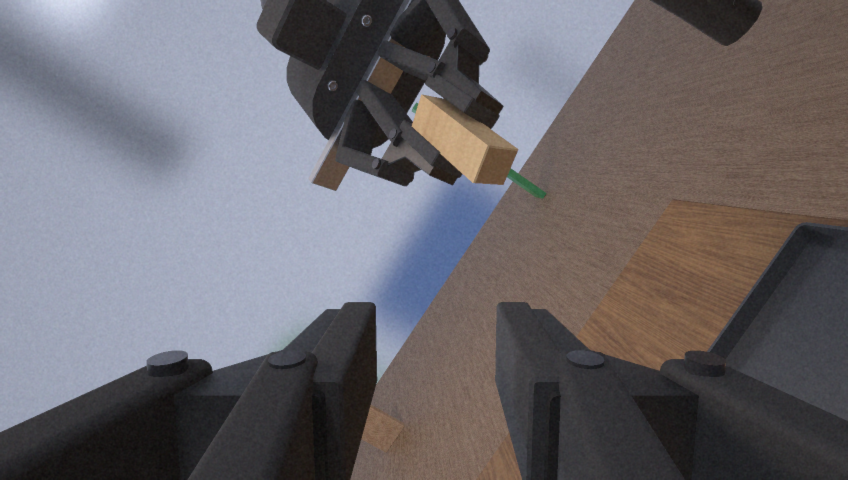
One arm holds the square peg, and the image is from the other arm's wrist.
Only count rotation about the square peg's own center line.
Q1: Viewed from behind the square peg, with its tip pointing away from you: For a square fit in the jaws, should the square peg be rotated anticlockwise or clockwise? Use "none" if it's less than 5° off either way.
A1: Anticlockwise

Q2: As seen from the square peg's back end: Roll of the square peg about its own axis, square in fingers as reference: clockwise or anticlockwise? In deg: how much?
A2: Clockwise, 16°

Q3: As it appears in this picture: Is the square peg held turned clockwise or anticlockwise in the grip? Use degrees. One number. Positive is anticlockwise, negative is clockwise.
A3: 16
